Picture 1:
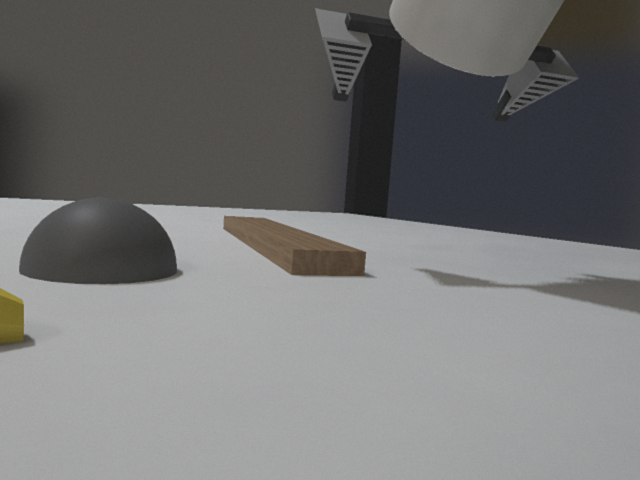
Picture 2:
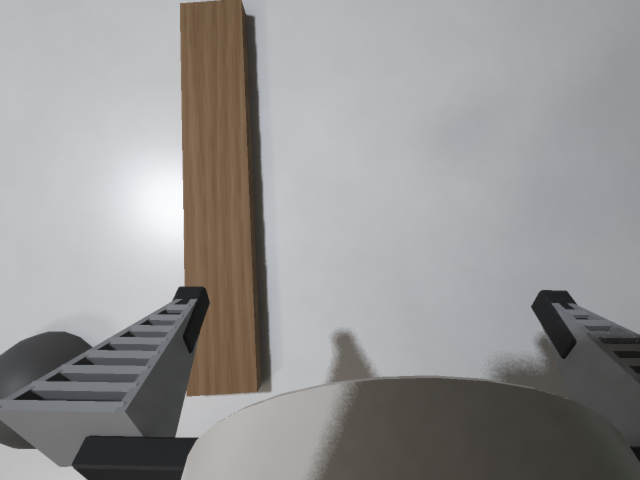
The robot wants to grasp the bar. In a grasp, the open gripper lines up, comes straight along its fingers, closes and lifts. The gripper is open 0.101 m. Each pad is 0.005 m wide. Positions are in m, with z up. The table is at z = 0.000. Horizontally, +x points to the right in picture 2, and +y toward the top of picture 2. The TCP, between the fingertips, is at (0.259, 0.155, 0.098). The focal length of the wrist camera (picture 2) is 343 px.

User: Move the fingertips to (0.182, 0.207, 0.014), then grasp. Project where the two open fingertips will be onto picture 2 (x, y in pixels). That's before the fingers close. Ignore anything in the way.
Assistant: (128, 197) and (302, 198)

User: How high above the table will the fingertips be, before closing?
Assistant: 0.014 m

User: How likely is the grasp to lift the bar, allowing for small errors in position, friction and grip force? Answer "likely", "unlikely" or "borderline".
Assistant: borderline

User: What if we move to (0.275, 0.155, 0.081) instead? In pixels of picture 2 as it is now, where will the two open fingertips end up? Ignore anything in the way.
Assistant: (266, 292) and (548, 296)

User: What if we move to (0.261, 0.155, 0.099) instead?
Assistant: (212, 295) and (542, 298)
